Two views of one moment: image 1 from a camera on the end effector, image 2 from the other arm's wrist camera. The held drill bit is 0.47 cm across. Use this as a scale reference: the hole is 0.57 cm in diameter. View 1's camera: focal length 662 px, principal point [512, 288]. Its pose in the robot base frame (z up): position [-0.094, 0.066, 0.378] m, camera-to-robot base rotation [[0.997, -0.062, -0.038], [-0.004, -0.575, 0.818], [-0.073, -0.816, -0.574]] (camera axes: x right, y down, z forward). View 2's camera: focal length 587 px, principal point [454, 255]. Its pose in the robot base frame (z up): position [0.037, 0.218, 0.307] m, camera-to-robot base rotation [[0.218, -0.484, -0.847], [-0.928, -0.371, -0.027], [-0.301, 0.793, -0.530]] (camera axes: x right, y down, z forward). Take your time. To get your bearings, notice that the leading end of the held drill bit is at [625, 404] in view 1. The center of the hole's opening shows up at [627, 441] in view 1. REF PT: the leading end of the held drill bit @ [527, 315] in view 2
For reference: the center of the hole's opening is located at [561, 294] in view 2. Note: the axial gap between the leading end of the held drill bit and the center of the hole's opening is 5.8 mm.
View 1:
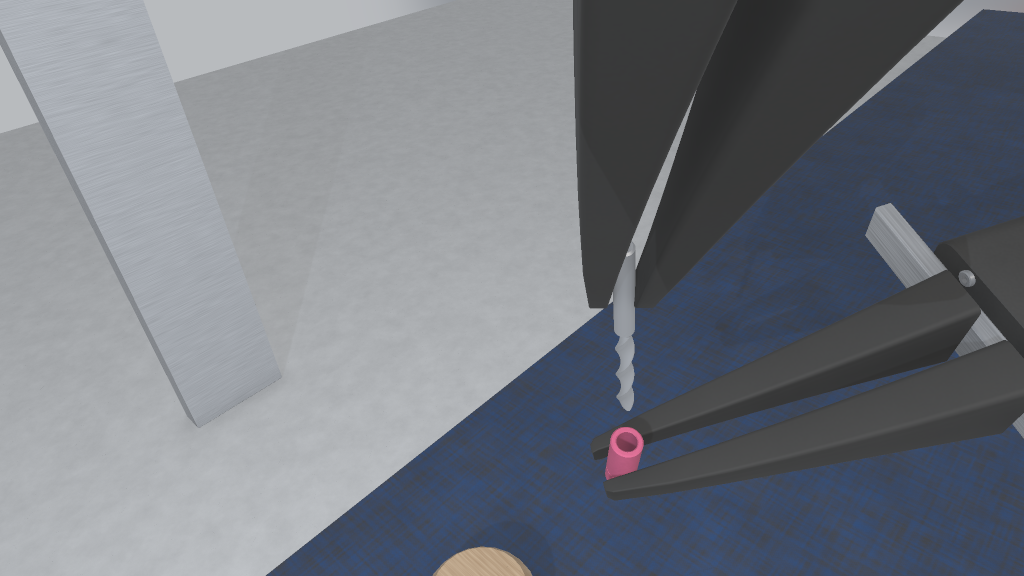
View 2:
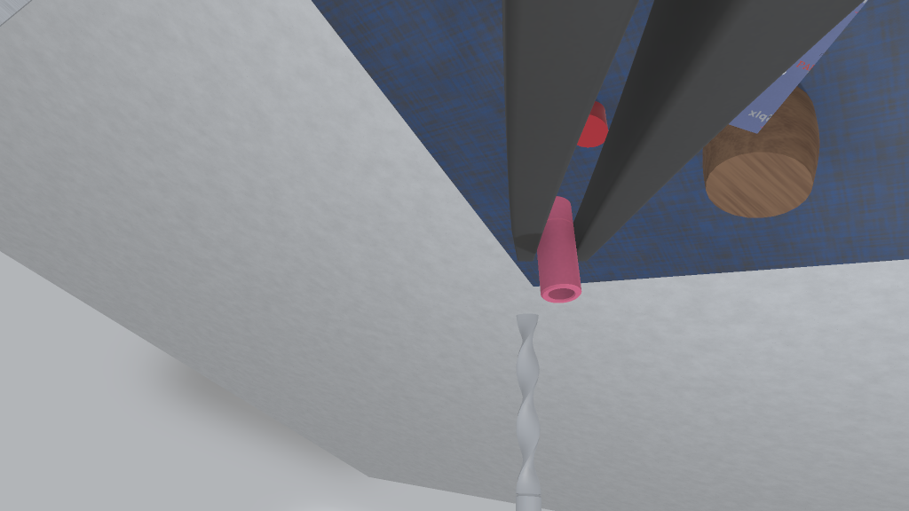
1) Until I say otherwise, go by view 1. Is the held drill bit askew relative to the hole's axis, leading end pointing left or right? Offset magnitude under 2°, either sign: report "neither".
Right
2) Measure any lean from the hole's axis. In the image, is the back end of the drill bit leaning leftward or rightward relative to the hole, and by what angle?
Leftward, 5°
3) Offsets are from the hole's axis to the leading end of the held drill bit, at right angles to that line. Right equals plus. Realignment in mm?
2.4 mm
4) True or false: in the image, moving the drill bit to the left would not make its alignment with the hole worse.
False
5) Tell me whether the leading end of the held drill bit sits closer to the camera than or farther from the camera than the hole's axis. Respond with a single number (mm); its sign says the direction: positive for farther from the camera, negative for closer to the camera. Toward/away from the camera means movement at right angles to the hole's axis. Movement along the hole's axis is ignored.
7.9
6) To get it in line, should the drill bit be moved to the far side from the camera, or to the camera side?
To the camera side, 7.9 mm.
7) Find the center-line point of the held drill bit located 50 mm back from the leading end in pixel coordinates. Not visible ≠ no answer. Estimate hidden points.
[623, 291]
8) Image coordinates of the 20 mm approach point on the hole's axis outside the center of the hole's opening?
[634, 407]
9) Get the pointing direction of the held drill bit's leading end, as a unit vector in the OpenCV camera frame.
[0.14, 0.62, 0.77]
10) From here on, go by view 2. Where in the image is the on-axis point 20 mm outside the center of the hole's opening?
[570, 383]
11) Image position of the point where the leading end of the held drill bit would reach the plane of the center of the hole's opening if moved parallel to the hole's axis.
[525, 291]
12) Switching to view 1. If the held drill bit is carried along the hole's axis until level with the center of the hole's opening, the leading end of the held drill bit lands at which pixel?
[623, 413]
